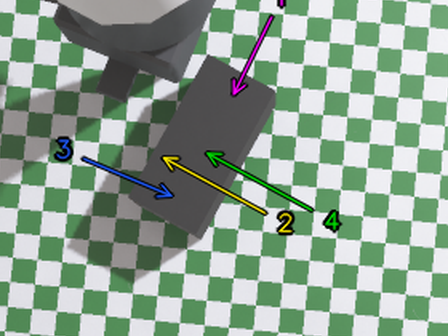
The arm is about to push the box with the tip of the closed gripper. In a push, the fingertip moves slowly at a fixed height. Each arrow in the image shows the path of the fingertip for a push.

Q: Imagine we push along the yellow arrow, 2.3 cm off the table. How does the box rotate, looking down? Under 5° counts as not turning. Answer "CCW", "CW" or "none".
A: CW
